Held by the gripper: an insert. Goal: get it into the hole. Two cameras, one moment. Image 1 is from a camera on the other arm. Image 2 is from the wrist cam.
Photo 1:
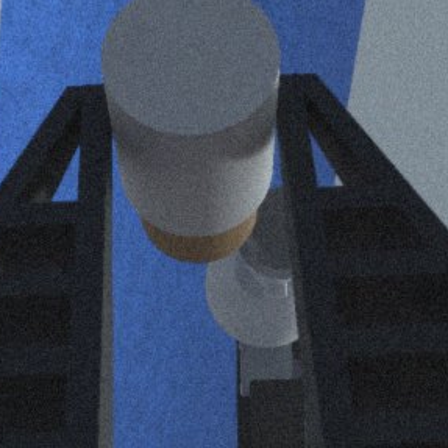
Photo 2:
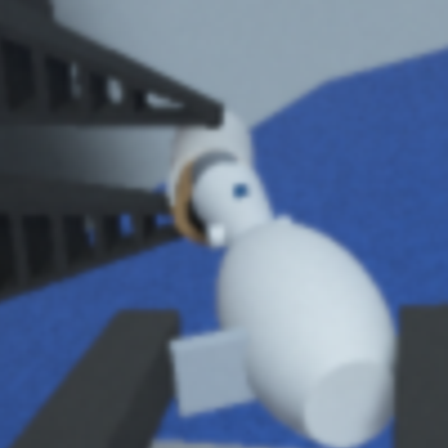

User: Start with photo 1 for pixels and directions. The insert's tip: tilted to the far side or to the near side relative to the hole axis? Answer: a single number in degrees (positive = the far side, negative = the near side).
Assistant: -12
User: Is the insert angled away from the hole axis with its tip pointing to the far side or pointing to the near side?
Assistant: Near side
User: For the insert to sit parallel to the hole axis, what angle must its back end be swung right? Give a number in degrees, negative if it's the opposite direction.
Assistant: 1
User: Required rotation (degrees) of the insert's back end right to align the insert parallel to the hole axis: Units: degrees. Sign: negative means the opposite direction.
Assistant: 1
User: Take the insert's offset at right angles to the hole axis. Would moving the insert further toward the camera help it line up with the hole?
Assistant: Yes
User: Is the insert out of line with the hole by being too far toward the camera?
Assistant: No
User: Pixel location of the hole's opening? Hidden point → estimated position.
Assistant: [198, 208]
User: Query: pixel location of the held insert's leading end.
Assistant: [284, 220]
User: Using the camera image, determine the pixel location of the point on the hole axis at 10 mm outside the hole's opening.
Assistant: [200, 238]
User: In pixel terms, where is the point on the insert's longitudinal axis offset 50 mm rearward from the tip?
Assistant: [268, 278]
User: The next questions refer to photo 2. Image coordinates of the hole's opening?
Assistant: [211, 211]
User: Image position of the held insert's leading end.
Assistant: [214, 172]
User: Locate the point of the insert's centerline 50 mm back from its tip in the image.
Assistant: [288, 297]
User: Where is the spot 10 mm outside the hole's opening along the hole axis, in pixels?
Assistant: [211, 233]
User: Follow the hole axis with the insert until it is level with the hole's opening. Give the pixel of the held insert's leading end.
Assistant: [214, 157]
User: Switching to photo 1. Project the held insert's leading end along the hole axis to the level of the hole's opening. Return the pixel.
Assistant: [286, 195]
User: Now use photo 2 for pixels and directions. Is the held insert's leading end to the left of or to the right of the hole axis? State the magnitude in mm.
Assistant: Right, 0.4 mm
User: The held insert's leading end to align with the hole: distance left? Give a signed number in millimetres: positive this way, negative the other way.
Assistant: 0.4
